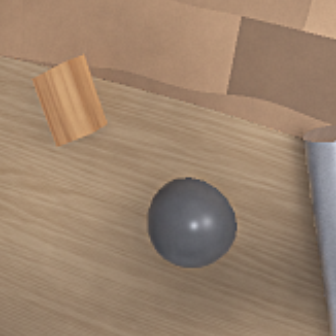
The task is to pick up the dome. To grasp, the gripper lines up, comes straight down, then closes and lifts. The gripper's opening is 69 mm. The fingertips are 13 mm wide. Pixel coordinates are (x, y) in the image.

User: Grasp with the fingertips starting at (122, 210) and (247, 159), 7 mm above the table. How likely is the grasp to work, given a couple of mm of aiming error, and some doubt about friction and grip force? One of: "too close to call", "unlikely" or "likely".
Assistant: too close to call
